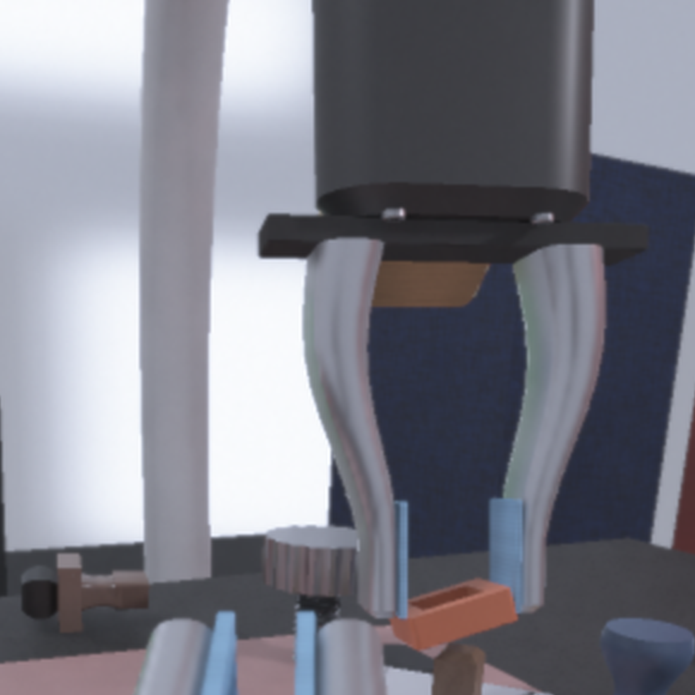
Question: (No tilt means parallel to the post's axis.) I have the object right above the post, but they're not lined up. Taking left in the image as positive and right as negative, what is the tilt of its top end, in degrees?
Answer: 19°

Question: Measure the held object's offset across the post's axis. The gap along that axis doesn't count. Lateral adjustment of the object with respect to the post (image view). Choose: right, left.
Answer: Right

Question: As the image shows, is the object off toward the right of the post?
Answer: No

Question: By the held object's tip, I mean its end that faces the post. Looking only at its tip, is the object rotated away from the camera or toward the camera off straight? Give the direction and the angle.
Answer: Toward the camera, 3°
